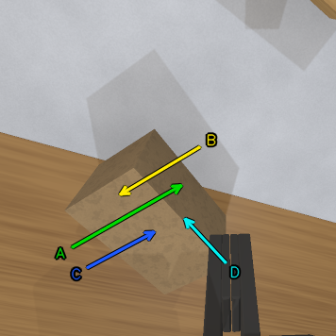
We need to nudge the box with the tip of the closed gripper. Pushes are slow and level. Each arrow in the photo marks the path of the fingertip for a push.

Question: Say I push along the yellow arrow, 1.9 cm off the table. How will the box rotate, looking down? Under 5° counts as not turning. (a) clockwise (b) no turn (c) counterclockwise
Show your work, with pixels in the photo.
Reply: The push goes from [199, 147] to [120, 194].
In the photo, it goes mostly left.
The center of mass is at [159, 213].
The push's line passes above the center of mass.
Pushing left, above the center of mass, turns it counterclockwise.
Answer: c
